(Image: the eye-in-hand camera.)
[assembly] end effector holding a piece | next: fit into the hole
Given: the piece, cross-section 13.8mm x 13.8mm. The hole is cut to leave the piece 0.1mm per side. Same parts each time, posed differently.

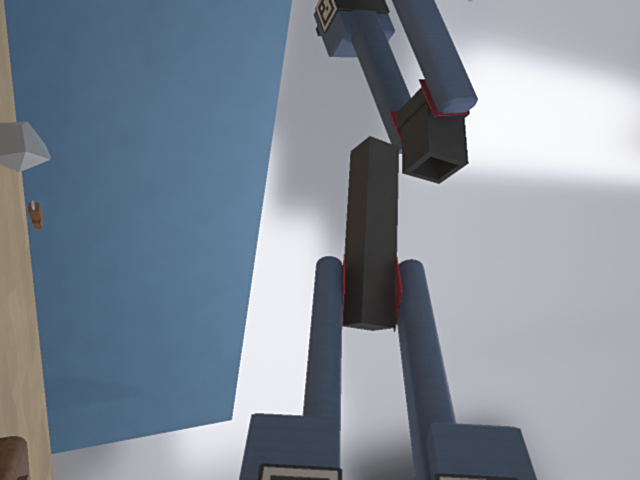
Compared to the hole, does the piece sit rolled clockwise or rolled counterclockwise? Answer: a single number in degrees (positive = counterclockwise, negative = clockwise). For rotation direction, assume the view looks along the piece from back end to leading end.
-5
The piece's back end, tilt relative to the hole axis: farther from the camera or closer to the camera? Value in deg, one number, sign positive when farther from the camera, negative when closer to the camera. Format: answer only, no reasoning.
+3
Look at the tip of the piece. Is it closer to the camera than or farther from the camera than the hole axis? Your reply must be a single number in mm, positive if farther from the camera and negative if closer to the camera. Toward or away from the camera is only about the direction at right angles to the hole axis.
-18
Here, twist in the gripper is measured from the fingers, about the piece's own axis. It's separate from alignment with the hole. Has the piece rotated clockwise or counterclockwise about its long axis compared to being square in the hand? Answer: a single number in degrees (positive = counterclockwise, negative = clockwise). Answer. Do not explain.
-29
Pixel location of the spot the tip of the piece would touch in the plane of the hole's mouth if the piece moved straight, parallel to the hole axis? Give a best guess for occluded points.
(374, 147)
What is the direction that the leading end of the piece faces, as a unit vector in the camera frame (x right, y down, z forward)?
[0.07, -0.95, 0.32]

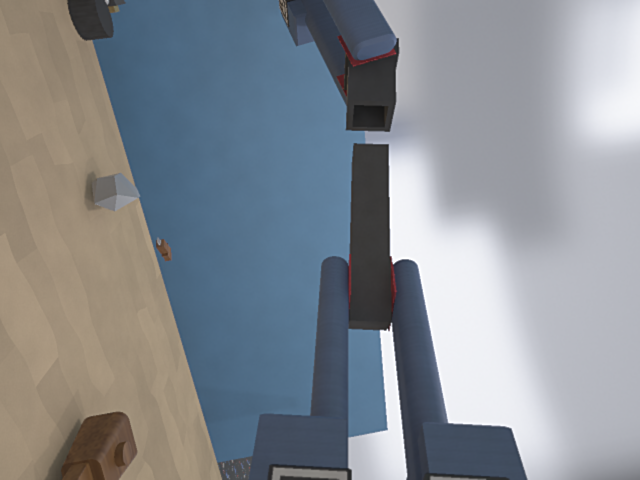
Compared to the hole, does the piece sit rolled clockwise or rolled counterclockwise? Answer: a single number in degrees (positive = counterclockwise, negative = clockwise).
0
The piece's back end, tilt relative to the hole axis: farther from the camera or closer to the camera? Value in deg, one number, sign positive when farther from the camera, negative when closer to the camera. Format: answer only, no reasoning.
0
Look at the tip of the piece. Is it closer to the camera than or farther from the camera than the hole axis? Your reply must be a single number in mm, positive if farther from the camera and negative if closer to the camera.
0
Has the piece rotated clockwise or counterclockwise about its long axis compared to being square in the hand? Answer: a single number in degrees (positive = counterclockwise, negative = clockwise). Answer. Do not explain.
0
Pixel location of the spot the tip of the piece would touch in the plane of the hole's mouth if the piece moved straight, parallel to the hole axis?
(369, 116)
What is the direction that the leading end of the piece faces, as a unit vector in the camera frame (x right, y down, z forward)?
[0.05, -0.92, 0.39]

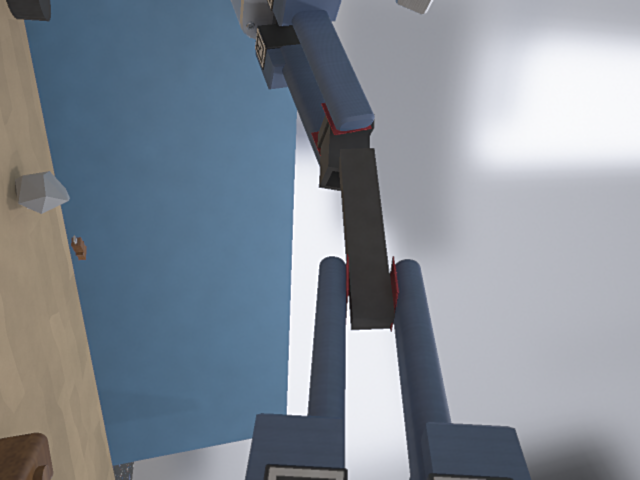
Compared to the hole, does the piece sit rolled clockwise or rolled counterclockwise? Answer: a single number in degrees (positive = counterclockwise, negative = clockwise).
+14
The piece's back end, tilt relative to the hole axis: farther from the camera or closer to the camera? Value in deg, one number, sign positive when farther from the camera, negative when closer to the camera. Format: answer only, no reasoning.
-4
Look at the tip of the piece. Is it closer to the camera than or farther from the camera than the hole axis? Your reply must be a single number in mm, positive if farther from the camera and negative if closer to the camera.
-24
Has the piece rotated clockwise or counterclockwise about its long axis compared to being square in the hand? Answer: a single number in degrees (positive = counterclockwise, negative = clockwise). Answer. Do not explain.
0
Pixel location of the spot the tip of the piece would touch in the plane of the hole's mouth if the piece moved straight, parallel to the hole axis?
(356, 151)
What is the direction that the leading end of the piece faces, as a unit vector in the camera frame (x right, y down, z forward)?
[-0.04, -0.88, 0.47]

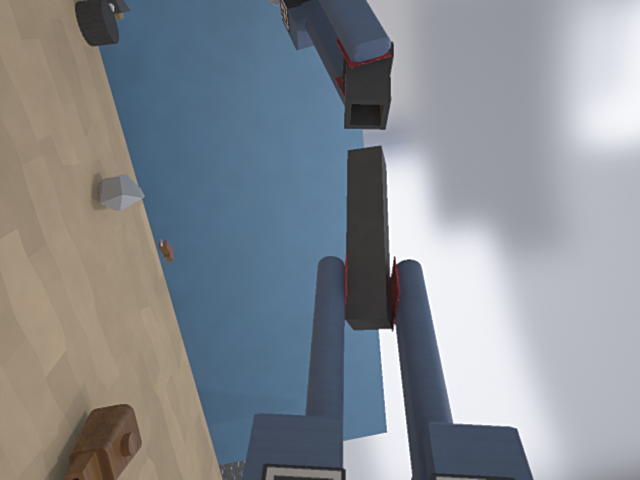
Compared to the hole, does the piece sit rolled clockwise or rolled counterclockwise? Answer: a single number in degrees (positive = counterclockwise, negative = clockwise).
+15
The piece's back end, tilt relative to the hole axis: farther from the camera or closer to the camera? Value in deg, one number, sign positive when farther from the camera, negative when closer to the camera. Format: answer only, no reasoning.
-3
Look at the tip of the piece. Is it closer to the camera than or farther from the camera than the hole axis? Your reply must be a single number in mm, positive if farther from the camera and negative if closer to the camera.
-5
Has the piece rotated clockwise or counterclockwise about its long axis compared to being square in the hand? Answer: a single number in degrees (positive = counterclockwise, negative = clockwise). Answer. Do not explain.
+15
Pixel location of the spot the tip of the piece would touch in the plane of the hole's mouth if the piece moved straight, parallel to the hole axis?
(367, 107)
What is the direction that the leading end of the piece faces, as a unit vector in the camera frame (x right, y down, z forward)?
[0.04, -0.89, 0.45]

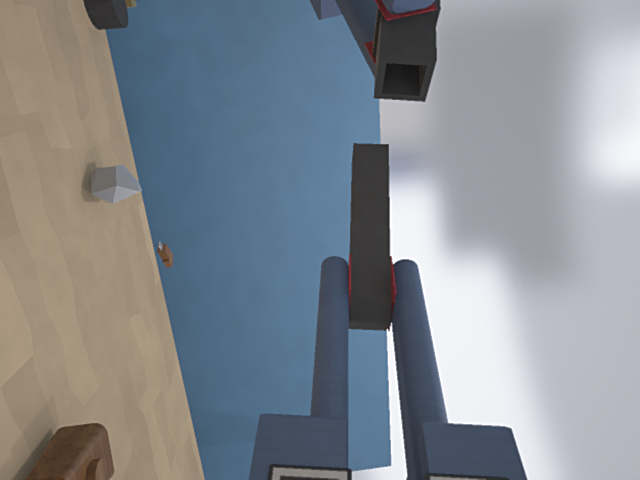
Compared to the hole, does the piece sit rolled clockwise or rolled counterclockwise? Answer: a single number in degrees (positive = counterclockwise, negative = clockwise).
0
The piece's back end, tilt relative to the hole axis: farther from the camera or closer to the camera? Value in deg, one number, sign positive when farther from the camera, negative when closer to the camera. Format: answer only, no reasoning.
+4
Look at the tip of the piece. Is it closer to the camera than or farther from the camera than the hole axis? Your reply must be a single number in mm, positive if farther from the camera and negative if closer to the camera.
+26
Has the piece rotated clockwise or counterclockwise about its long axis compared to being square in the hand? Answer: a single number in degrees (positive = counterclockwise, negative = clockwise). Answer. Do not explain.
0
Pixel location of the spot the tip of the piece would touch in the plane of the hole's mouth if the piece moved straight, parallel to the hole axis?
(371, 129)
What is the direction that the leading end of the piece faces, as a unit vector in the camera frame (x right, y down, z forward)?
[0.05, -0.92, 0.39]

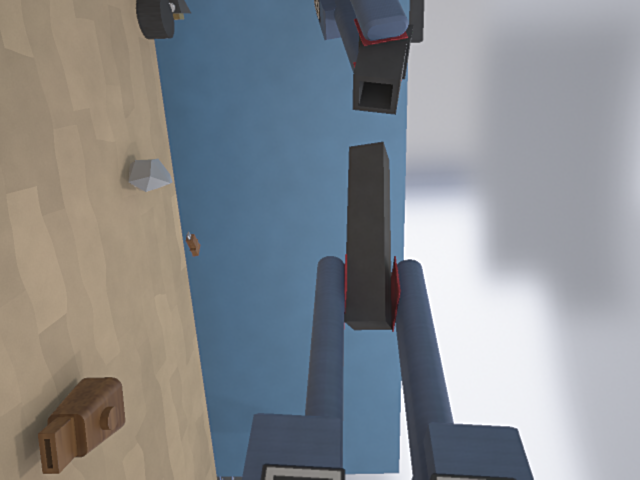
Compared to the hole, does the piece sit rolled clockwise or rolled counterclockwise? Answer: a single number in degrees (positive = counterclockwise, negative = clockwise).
+14
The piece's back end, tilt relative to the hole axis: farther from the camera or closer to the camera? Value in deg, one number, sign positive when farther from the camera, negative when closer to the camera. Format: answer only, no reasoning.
+4
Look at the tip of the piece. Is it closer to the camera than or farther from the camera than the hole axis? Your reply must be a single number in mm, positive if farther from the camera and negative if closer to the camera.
+3
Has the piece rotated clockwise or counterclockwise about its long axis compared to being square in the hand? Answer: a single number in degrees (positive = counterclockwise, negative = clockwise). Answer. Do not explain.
+17
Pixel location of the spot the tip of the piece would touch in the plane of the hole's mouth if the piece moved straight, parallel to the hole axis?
(379, 102)
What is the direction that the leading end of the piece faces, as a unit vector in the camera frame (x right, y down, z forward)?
[0.05, -0.92, 0.39]

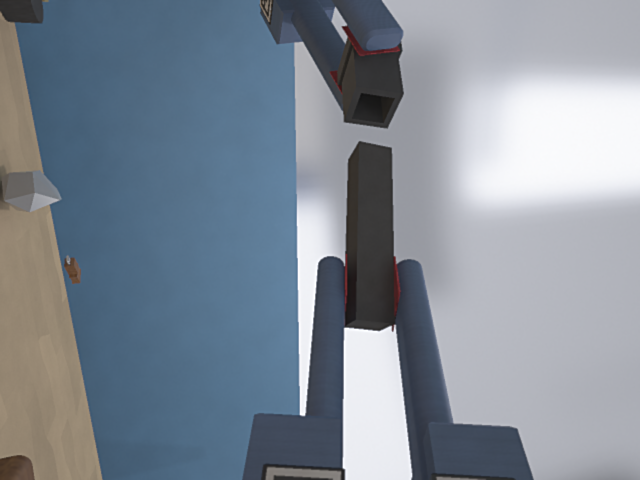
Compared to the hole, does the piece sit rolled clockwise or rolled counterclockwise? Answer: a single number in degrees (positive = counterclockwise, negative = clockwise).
-4
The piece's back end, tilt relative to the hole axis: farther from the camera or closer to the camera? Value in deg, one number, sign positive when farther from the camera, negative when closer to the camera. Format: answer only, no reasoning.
+6
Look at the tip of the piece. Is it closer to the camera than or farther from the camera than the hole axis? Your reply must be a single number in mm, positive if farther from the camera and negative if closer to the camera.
+7
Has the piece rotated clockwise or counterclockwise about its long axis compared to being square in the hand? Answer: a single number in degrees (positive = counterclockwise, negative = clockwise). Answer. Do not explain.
-16
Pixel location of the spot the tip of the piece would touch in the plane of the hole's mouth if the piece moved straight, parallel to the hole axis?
(366, 122)
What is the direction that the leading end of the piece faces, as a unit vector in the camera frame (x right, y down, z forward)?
[0.05, -0.92, 0.39]

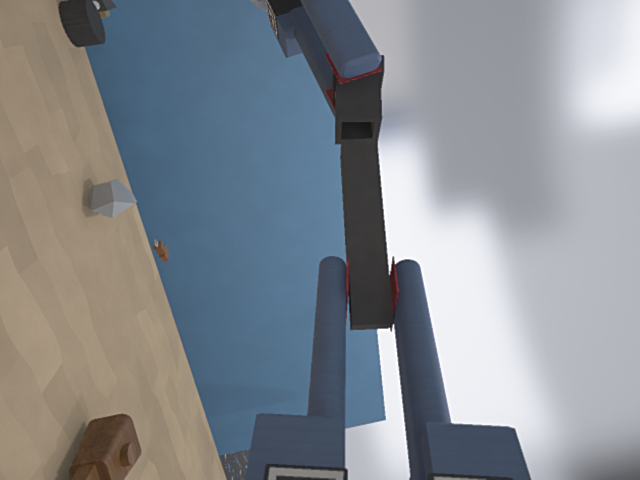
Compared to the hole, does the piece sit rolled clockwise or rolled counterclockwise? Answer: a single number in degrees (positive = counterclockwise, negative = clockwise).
0
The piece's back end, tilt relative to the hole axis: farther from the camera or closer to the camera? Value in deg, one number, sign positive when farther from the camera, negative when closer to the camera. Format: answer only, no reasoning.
+4
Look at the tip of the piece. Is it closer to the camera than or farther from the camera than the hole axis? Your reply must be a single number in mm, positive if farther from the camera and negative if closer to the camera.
-13
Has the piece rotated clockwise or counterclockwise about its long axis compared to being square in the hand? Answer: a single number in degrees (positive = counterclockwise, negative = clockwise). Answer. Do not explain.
0
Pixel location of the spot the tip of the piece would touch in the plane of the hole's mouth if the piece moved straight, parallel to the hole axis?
(357, 112)
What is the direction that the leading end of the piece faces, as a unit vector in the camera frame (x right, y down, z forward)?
[-0.04, -0.95, 0.31]
